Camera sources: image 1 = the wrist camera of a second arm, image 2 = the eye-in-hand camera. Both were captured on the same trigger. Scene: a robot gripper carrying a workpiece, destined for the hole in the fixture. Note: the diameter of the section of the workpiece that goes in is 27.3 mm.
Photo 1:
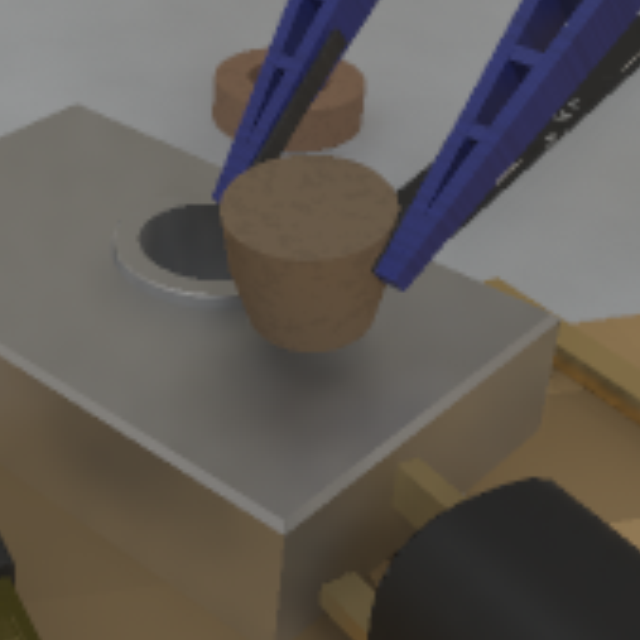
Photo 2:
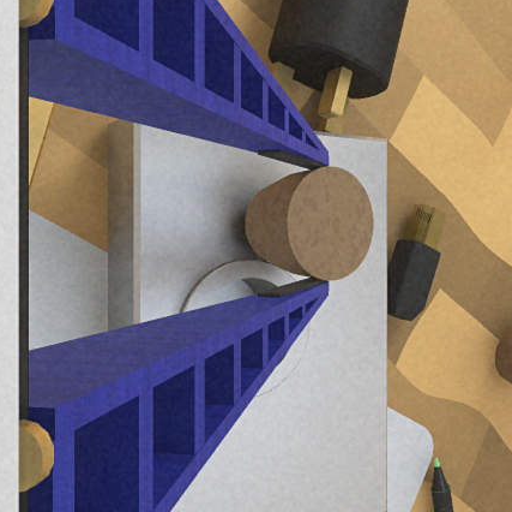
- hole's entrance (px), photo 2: [249, 329]
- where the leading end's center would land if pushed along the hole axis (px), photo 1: [309, 318]
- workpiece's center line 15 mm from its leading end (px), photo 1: [309, 242]
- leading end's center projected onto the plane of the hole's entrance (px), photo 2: [275, 223]
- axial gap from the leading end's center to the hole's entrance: 1.9 mm
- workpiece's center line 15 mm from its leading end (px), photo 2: [313, 223]

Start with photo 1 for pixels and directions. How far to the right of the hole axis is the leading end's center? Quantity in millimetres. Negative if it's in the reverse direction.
+18.5

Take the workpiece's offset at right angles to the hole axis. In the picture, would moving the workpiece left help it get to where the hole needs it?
Yes

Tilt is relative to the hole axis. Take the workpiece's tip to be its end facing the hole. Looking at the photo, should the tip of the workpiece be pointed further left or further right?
It should be pointed further left.

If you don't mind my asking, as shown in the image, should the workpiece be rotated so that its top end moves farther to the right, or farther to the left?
Its top end should move 6° farther to the right.

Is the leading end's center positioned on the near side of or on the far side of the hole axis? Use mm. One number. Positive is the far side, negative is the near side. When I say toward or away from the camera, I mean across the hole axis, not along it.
-23.2

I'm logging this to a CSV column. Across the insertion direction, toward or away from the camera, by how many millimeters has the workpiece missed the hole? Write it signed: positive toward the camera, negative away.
23.2
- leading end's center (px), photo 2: [278, 223]
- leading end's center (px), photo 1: [310, 309]

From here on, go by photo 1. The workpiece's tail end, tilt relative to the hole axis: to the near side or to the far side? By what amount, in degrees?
7° to the near side

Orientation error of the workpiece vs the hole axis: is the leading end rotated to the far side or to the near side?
far side
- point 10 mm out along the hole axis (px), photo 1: [214, 195]
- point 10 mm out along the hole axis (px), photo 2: [266, 334]
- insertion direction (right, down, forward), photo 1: [0.02, 0.88, 0.48]
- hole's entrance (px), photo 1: [212, 240]
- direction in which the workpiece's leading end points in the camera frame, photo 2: [-0.74, 0.00, 0.67]

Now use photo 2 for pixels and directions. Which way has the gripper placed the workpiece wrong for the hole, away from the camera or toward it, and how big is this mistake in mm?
Away from the camera, 2.7 mm.

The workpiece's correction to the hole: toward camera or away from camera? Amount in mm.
Toward camera, 2.7 mm.
